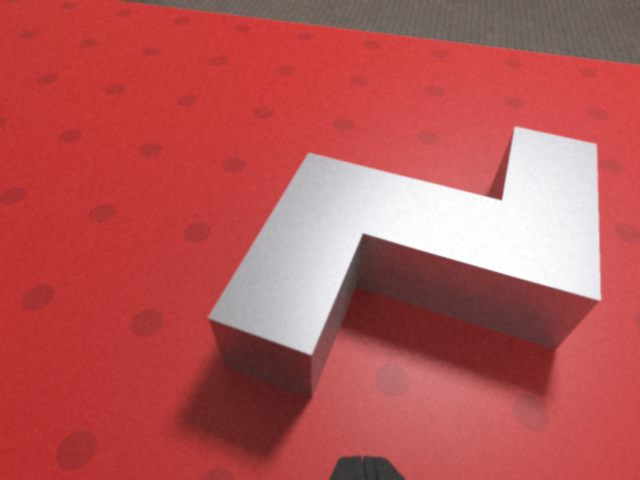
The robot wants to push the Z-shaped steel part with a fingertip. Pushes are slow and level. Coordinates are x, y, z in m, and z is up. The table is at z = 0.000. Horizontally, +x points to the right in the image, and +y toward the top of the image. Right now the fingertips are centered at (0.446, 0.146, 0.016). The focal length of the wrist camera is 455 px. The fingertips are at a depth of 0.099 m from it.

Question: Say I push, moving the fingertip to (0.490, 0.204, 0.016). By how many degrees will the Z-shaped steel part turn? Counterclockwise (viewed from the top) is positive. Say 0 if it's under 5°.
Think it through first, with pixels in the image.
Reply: The push goes from (362, 464) to (497, 256).
In the image, it goes mostly up.
The center of mass is at (425, 246). Projected to the push's height, it's at (427, 240).
The push's line passes right of the center of mass.
Pushing up, right of the center of mass, turns it counterclockwise.
Answer: 15

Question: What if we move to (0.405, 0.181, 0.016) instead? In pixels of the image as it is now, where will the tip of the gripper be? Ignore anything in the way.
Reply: (198, 323)
